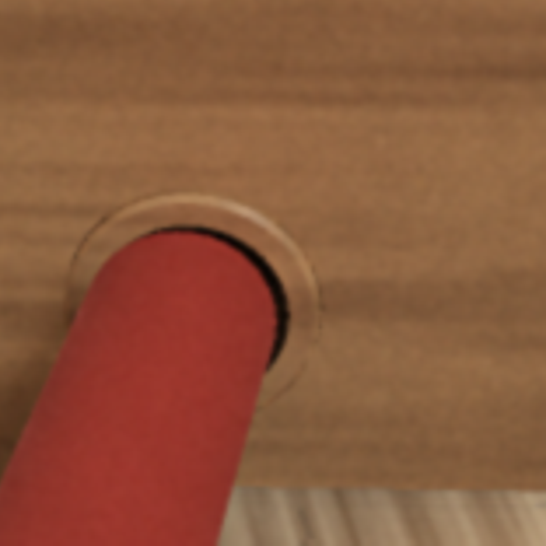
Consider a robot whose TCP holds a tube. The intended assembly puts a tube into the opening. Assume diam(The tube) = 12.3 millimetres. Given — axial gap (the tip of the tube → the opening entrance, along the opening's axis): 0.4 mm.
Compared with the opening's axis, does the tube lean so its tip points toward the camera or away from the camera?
away
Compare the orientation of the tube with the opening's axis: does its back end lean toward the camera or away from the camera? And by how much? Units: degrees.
toward, 2°
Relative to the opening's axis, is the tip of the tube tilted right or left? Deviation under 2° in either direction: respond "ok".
ok
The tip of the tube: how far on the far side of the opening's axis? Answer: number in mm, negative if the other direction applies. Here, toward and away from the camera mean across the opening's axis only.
0
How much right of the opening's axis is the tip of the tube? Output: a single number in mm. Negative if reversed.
-1
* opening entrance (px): (191, 314)
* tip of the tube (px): (179, 320)
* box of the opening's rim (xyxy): [93, 225, 289, 400]
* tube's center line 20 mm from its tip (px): (115, 497)
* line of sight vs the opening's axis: 32°
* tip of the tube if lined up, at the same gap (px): (190, 317)
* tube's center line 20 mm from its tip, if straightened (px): (116, 512)
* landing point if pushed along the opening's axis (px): (180, 316)
